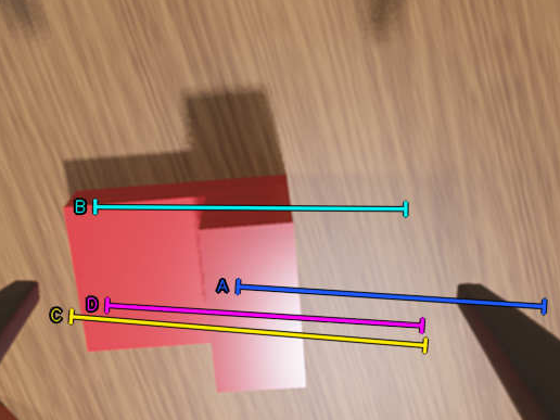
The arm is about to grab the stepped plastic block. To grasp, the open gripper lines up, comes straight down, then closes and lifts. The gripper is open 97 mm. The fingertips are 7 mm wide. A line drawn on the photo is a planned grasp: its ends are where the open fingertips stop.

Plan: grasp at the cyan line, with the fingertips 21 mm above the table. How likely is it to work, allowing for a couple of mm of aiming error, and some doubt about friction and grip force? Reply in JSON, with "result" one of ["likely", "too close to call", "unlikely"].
{"result": "likely"}
